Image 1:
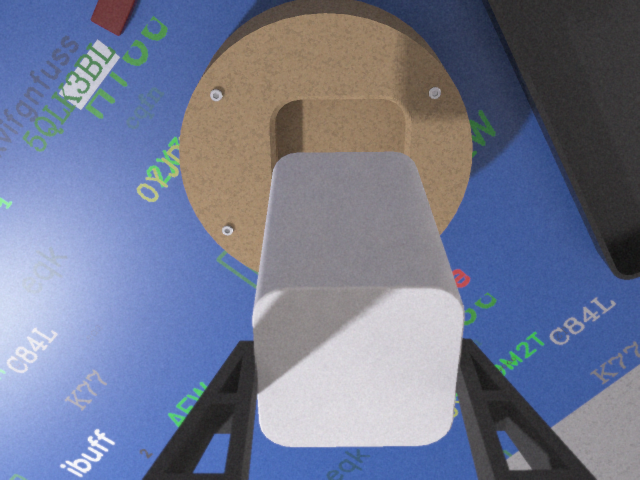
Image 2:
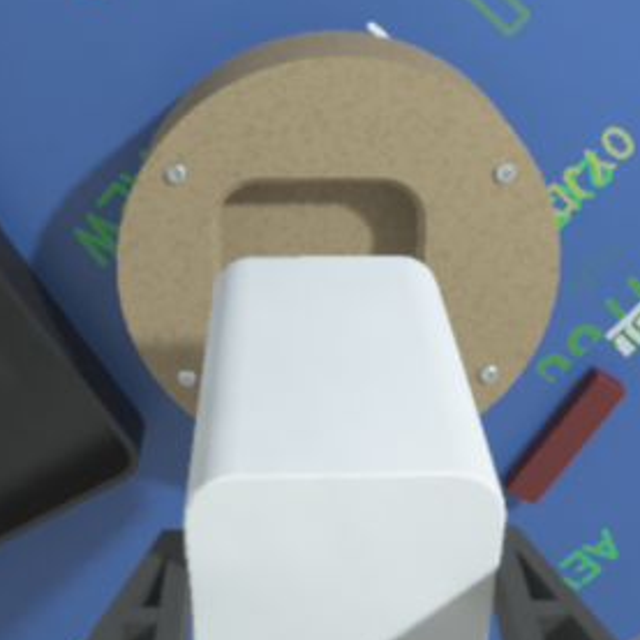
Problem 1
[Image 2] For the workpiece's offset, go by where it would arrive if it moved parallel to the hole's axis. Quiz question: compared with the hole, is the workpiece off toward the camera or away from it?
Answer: Toward it
